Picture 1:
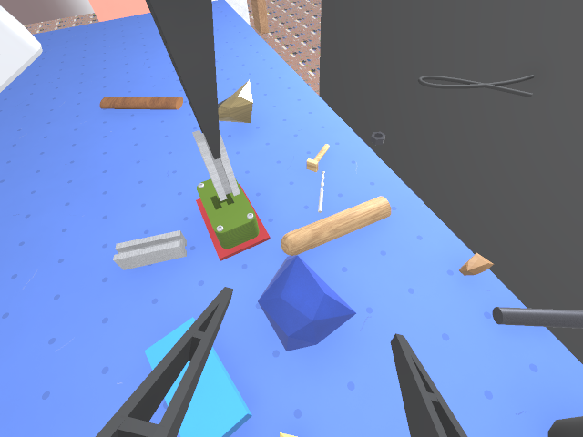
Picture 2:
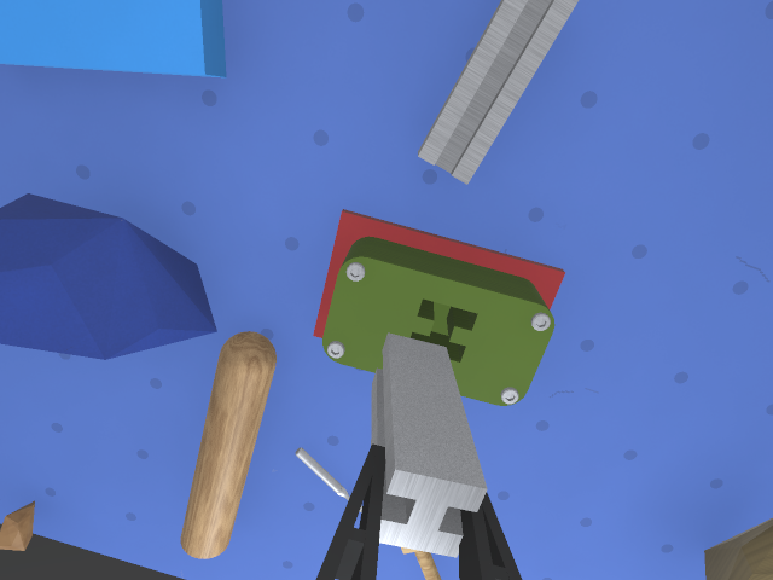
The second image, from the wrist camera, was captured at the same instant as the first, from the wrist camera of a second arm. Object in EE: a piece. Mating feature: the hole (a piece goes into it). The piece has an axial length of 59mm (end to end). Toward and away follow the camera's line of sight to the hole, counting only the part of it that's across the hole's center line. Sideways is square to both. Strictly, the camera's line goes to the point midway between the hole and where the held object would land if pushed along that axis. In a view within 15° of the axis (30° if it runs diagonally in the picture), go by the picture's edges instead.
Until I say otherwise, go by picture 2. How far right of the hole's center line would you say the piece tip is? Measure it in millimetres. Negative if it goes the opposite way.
-11

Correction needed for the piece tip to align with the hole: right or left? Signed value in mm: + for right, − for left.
+11

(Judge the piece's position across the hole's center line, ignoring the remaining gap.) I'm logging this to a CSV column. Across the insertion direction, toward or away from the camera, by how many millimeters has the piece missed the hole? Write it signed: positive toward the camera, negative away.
-3

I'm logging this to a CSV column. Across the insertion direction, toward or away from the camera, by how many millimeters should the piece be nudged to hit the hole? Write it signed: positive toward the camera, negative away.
3
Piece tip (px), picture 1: (227,191)
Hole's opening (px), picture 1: (222,200)
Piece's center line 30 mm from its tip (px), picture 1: (217,165)
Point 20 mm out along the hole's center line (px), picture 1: (216,185)
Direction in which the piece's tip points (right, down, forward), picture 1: [0.11, 0.67, 0.73]
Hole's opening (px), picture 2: (441,331)
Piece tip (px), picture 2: (408,365)
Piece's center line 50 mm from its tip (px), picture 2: (423,481)
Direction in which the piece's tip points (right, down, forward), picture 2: [-0.02, -0.37, 0.93]
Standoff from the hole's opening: 17 mm
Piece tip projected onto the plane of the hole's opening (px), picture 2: (409,341)
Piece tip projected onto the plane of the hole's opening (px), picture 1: (231,203)
